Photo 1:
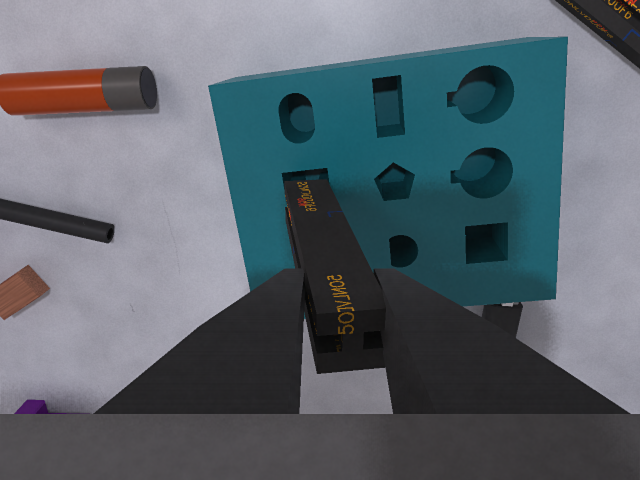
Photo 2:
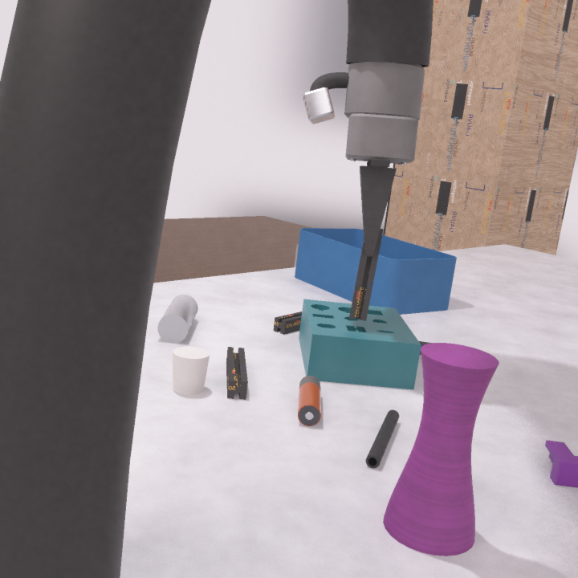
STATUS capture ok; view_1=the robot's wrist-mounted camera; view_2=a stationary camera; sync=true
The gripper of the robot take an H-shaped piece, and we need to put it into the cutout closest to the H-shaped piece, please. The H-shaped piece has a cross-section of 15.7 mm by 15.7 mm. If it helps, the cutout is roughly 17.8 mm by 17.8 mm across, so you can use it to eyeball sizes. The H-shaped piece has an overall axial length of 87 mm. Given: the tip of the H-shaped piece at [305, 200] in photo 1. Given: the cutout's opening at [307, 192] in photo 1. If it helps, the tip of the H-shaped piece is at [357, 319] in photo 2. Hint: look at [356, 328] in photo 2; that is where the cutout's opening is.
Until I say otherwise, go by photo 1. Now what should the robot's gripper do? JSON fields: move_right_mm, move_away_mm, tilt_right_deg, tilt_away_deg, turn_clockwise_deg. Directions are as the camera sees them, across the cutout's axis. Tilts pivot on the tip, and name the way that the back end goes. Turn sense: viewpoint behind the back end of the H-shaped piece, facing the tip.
{"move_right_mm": -0.3, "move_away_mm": 0.0, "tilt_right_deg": -13, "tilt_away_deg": 1, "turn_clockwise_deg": -7}
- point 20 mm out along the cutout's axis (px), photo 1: [302, 208]
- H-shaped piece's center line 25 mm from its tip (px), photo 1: [314, 226]
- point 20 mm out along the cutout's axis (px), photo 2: [358, 308]
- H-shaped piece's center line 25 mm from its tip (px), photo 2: [362, 293]
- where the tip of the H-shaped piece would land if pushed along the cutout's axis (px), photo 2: [356, 328]
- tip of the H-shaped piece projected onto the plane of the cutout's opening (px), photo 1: [308, 192]
